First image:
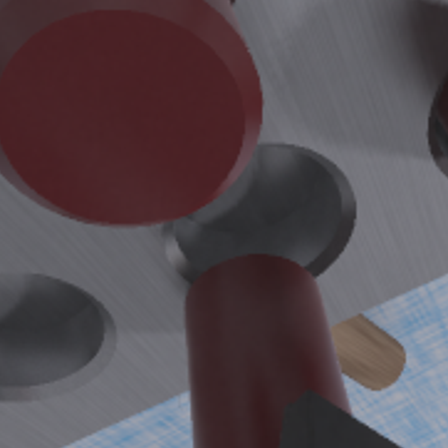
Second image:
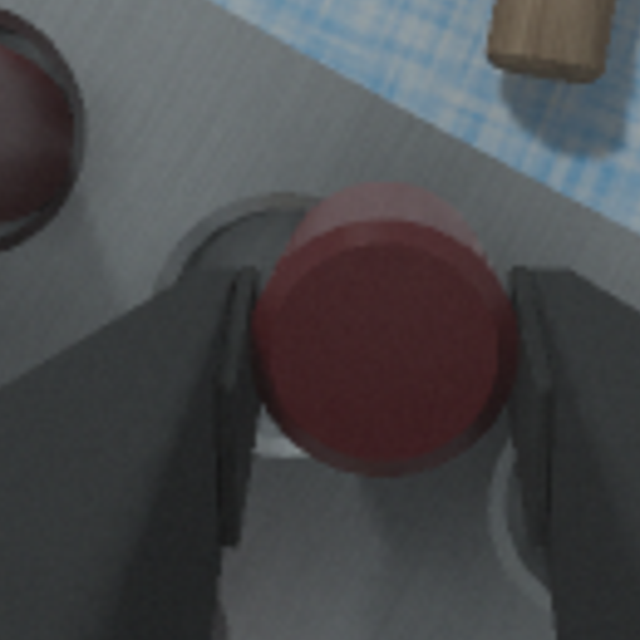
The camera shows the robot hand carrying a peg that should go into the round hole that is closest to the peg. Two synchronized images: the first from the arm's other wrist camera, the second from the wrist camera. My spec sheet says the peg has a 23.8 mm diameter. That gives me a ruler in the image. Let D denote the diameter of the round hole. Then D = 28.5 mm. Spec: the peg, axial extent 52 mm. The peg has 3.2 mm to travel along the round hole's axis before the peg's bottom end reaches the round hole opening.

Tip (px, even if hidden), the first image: (252, 300)
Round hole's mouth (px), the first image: (262, 228)
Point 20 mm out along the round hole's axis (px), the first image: (290, 315)
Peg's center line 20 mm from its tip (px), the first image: (266, 386)
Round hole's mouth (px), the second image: (283, 325)
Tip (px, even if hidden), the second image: (384, 278)
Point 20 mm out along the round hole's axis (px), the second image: (270, 336)
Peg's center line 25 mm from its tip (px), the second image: (384, 309)
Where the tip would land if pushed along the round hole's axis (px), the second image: (384, 277)
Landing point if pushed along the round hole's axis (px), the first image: (249, 287)

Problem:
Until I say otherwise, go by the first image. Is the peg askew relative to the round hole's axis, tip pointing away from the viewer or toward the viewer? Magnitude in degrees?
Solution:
4° away

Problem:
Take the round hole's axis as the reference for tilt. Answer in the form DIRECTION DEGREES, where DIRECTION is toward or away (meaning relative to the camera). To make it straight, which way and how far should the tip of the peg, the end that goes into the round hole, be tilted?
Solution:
toward 4

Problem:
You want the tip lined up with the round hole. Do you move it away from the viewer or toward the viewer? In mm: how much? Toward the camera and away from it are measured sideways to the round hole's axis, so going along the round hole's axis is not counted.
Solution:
12.3 mm toward
